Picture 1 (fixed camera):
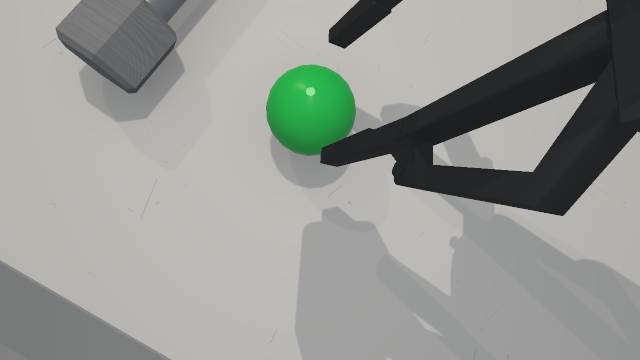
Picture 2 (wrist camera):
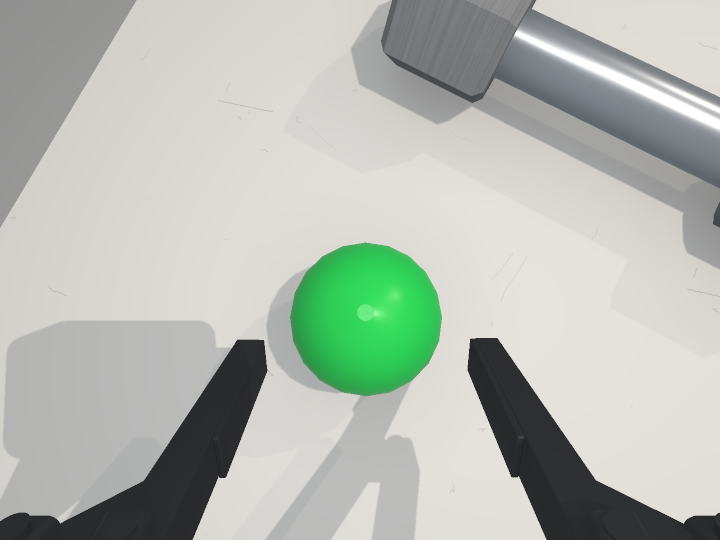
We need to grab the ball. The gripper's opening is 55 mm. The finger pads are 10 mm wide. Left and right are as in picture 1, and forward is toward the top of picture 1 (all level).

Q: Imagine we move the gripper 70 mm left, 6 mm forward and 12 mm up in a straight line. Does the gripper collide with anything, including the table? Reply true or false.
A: false
